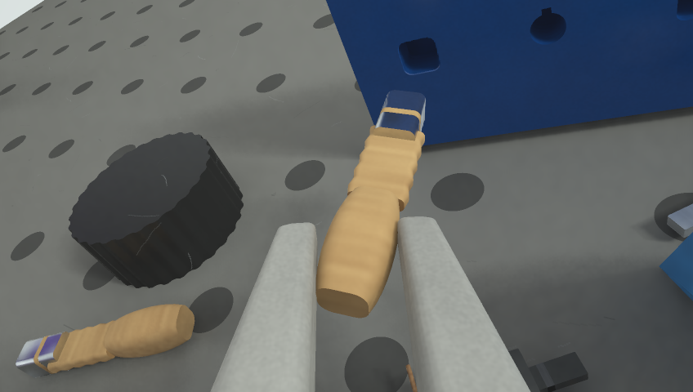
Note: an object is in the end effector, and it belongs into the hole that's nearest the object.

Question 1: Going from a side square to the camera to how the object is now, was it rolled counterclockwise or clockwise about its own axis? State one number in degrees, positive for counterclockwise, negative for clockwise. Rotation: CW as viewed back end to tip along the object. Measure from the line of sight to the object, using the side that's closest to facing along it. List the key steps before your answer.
Across its tip, its midline runs from [388, 104] to [424, 108]
Square to the camera, that would run from [389, 100] to [424, 111]
So it's rolled about 13° counterclockwise
So: +13
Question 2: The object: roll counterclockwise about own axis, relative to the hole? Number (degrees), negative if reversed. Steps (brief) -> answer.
Across its tip, its midline runs from [388, 104] to [424, 108]
Matched to the hole, that would run from [389, 108] to [424, 104]
So it's rolled about 17° clockwise
So: -17
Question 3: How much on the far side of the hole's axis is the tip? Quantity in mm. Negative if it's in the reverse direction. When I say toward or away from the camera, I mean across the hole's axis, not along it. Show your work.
Tip at [406, 106], hole at [419, 56]
Gap along the axis ≈ 25.3 mm
Pushed straight in, it lands at [417, 47]
Its miss has a component of 8.6 px towards the camera
Scale that way ≈ 3.48 px/mm
Offset = 8.6 / 3.48 = 2.5 mm
So: -2.5
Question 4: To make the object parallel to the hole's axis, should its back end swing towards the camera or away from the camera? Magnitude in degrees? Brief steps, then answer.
Tip at [406, 106]
50 mm back along its center line: [343, 298]
If it were straight, that would be at [371, 298]
The difference has a component of 6.3 px away from the camera
At about 3.34 px/mm, that's 6.3 / 3.34 = 1.9 mm
Its back end leans asin(1.9 / 50) = 2° that way, so its tip points towards the camera
So: towards, 2°
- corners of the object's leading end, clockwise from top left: [388, 89], [425, 93], [423, 122], [388, 118]
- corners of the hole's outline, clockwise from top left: [396, 44], [433, 36], [441, 68], [406, 75]
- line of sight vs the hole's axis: 31°
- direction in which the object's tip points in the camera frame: [0.28, -0.73, 0.63]
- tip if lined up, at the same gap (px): [409, 115]
